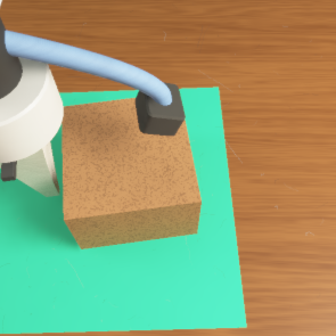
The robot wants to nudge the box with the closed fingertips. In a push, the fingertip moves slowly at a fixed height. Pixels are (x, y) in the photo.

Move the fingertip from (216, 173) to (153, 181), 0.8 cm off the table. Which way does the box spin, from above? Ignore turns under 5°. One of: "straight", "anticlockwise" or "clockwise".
straight
